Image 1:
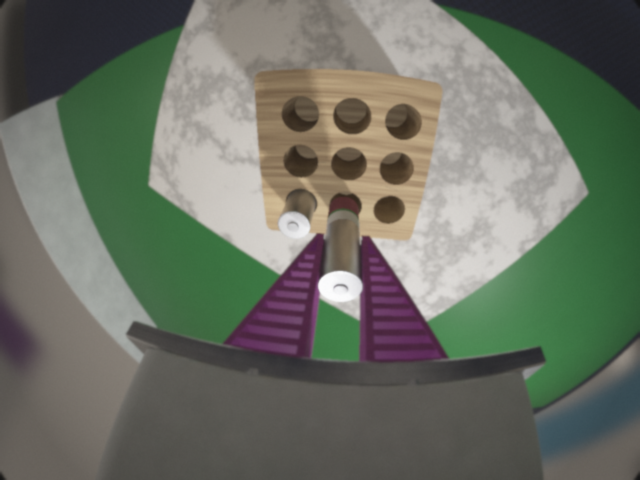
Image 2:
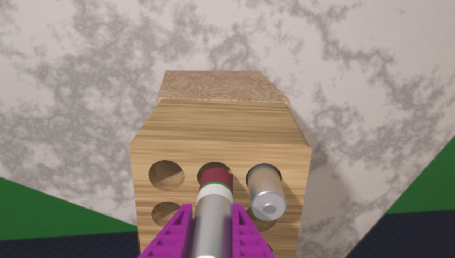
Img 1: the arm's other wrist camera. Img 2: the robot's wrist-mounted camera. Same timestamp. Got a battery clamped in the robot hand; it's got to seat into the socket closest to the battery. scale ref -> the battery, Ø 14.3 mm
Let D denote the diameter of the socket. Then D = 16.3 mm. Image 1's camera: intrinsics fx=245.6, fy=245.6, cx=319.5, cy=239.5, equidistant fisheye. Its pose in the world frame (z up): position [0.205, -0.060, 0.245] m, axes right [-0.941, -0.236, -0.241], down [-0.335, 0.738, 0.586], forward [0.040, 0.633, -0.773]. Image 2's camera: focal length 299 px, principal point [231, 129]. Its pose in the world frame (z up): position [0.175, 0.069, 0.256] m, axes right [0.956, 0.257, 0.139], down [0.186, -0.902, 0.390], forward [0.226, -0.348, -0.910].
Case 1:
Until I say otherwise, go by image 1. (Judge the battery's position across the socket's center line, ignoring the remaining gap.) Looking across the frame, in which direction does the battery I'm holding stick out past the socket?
To the left.

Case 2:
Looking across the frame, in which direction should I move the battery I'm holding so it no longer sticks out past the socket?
To the right.
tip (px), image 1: [343, 209]
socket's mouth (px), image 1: [345, 206]
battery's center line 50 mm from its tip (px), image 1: [340, 287]
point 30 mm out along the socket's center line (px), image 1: [344, 243]
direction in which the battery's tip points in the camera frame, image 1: [0.09, -0.60, 0.79]
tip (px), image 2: [217, 181]
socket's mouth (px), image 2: [215, 177]
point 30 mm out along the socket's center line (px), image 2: [211, 222]
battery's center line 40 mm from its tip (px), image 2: [210, 249]
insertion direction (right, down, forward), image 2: [0.00, -0.39, 0.92]
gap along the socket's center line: 3.0 mm
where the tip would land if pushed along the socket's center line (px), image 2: [217, 177]
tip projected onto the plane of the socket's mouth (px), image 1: [343, 206]

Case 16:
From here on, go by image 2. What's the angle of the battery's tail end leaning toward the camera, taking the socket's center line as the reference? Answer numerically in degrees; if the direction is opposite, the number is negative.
-0.2

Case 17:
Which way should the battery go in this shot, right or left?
It should go left.

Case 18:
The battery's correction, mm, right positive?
-1.0 mm
